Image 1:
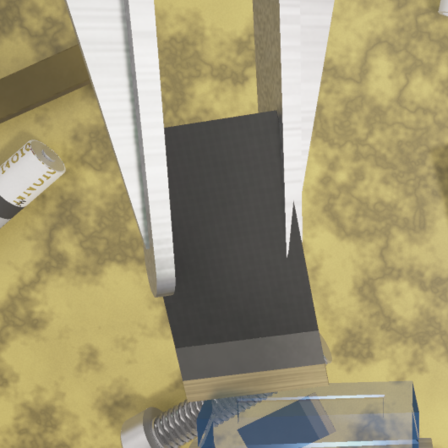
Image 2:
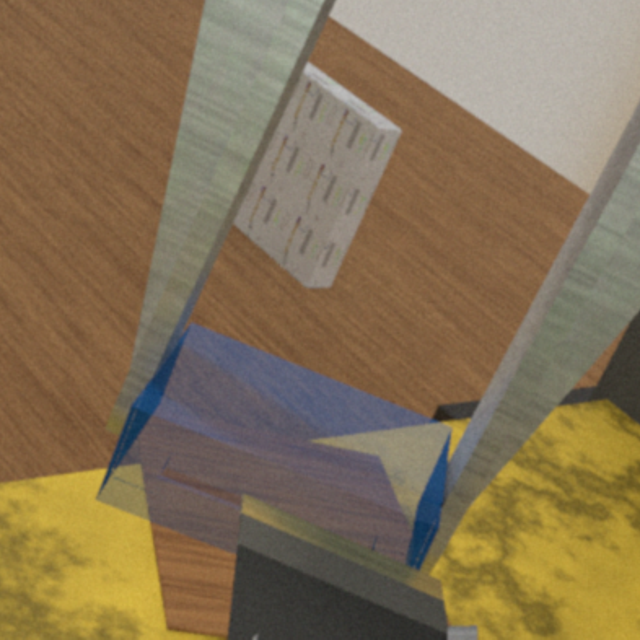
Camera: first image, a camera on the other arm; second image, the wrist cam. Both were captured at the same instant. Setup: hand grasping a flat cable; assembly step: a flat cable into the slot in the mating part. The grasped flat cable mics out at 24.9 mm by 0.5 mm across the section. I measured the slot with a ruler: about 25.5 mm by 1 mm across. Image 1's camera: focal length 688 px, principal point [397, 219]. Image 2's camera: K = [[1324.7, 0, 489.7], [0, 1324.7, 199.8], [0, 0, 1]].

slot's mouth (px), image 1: [311, 398]
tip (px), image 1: [257, 393]
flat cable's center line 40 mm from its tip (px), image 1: [208, 164]
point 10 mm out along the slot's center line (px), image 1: [309, 344]
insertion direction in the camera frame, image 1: [0.00, 0.98, 0.20]
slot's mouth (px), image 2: [267, 514]
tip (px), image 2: [343, 539]
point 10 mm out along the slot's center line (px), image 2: [249, 559]
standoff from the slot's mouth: 0.0021 m
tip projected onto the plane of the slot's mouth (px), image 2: [346, 530]
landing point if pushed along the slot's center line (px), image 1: [258, 404]
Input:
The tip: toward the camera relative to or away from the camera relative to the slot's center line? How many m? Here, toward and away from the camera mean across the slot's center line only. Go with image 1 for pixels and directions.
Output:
toward, 0.0008 m
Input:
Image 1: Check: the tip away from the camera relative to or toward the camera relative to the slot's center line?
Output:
toward
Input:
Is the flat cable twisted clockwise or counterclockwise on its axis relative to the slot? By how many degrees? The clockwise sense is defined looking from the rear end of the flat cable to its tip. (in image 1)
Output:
clockwise, 7°
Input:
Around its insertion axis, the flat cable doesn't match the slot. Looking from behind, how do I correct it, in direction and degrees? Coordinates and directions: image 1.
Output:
Counter-clockwise by 7°
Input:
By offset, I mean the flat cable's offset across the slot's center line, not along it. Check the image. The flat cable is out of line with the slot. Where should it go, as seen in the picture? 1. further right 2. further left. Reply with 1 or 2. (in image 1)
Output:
1
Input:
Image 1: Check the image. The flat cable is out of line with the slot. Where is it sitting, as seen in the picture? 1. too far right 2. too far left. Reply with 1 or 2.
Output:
2
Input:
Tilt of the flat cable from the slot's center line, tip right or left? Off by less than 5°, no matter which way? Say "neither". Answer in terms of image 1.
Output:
right
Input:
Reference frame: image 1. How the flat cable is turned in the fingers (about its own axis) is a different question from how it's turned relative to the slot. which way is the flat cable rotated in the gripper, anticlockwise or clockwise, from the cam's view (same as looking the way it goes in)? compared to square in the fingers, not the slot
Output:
clockwise
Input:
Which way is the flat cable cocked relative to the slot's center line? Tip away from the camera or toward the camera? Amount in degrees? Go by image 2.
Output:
0°
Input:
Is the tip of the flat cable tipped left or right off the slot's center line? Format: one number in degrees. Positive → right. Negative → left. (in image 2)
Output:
-9
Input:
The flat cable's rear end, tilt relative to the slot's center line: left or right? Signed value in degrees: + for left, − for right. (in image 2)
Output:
-9
